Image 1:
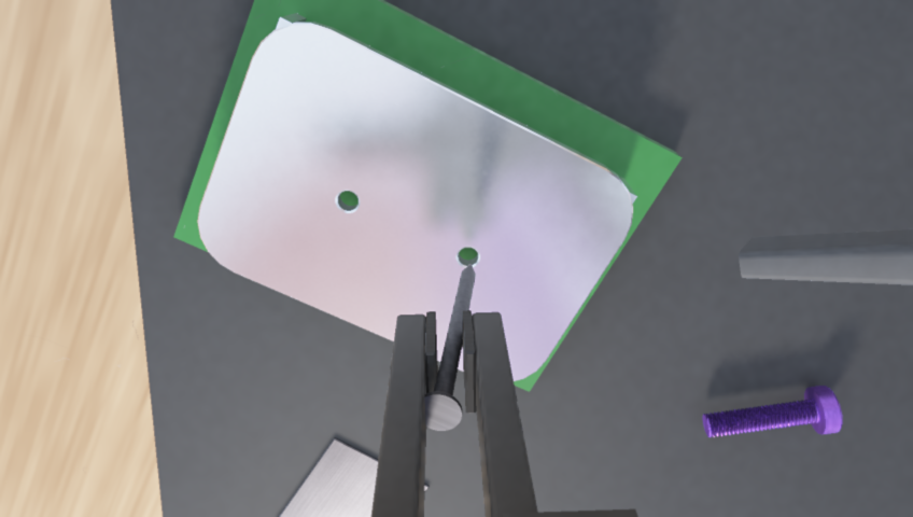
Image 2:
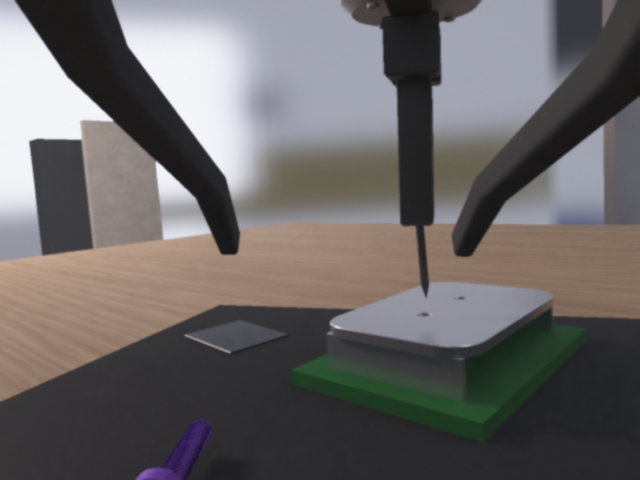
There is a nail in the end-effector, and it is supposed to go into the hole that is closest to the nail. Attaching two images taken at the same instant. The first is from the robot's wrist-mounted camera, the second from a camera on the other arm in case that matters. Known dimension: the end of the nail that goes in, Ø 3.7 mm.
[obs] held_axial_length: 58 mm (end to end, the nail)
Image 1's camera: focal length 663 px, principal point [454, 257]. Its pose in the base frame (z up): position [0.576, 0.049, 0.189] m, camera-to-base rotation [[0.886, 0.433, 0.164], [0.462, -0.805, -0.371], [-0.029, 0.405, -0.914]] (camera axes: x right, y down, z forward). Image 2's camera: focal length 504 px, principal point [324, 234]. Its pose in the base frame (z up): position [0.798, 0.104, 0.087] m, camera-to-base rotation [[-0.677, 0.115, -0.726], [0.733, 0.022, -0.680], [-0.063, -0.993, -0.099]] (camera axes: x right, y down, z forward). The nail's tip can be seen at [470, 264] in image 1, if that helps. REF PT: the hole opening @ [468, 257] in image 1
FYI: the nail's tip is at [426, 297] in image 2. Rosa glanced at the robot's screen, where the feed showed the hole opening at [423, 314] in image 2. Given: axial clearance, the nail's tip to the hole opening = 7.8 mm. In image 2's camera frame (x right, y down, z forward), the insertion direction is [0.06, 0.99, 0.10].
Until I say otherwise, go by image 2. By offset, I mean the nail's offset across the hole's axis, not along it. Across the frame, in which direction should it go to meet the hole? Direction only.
left
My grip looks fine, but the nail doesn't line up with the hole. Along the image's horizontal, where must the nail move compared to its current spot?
To the left of it.
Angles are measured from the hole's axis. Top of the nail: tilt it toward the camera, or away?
Toward
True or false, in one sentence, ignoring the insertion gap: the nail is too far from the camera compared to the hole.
False, it is not too far from the camera.
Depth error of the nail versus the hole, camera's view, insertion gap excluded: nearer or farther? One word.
nearer
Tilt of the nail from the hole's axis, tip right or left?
Right
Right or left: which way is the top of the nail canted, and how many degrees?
Left, 3 degrees
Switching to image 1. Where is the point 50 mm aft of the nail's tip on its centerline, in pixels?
[444, 385]
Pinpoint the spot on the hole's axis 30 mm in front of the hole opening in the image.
[466, 310]
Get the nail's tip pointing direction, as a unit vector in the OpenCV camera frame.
[0.12, -0.45, 0.89]
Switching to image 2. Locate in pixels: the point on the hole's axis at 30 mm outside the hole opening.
[420, 247]
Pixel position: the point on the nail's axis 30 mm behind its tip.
[420, 230]
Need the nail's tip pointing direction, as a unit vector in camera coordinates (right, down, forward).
[0.09, 1.00, 0.00]
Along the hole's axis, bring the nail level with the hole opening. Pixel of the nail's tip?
[426, 314]
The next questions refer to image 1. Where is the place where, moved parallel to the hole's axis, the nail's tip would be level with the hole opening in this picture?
[470, 252]
